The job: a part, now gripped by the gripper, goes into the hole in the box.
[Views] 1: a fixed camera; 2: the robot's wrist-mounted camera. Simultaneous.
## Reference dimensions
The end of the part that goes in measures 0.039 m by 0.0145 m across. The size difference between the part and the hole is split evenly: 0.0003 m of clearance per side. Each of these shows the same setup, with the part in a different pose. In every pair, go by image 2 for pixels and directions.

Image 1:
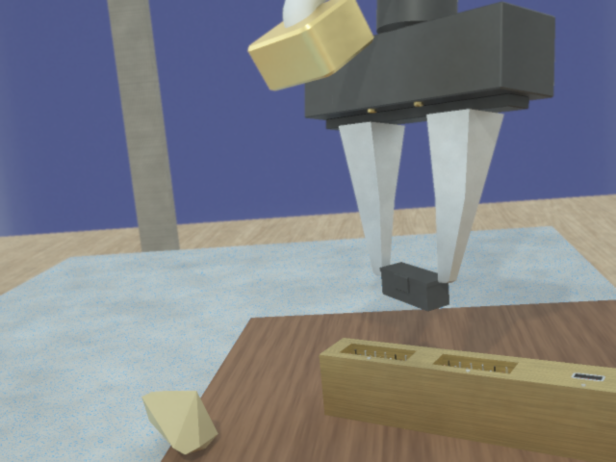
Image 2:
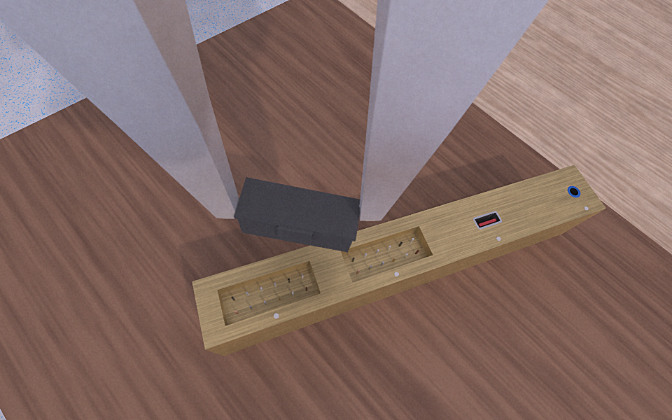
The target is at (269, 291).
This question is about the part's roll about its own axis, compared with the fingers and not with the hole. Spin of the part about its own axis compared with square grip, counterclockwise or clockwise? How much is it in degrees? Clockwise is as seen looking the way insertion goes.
Clockwise, 8°
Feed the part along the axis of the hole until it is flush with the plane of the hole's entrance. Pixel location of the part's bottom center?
(300, 248)

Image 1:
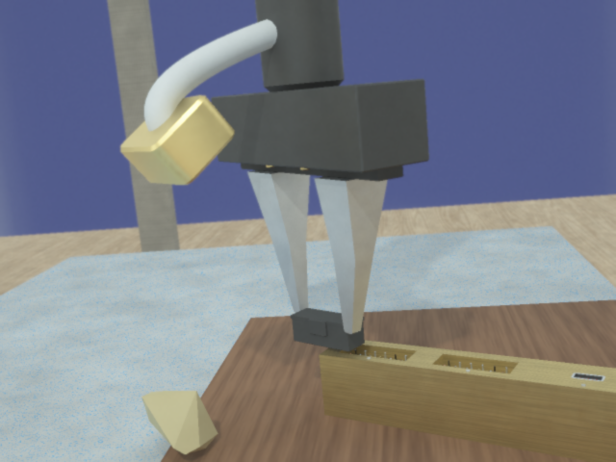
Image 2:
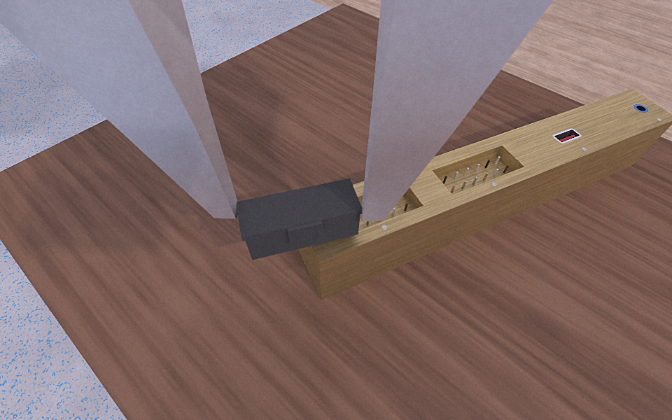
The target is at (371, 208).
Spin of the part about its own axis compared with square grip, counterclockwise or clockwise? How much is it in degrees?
Counterclockwise, 17°
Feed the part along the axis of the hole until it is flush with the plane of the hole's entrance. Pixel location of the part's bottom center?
(302, 234)

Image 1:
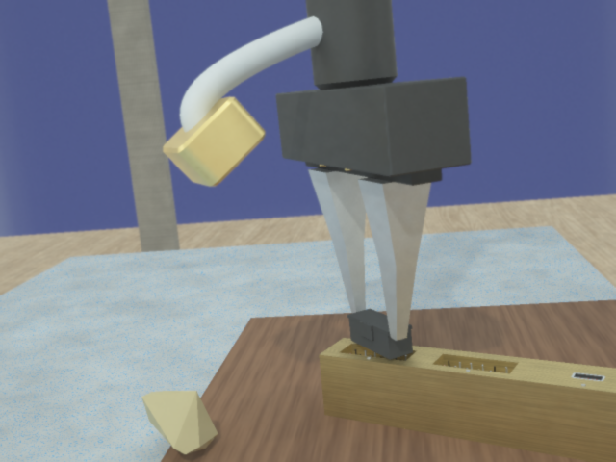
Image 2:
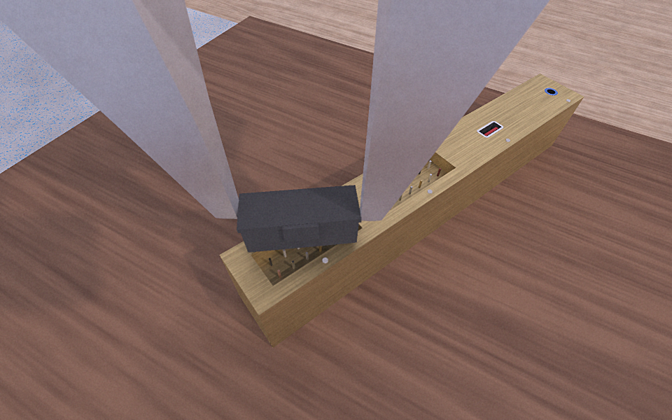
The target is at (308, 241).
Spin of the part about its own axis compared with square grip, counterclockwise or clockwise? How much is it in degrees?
Counterclockwise, 7°
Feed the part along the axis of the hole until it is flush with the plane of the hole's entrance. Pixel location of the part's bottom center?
(302, 233)

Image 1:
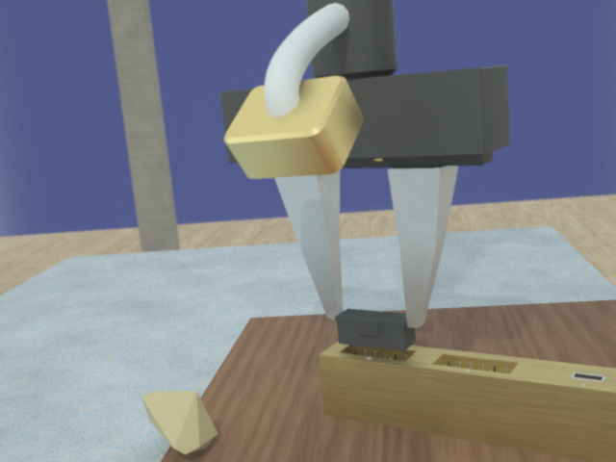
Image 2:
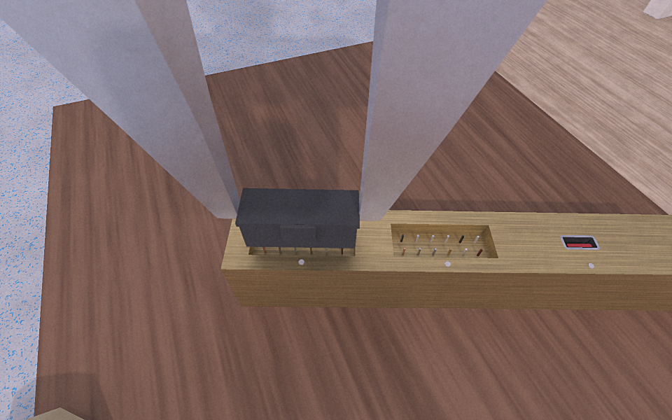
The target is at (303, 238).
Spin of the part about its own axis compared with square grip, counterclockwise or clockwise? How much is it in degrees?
0°
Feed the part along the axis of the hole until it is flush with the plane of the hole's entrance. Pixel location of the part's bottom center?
(303, 238)
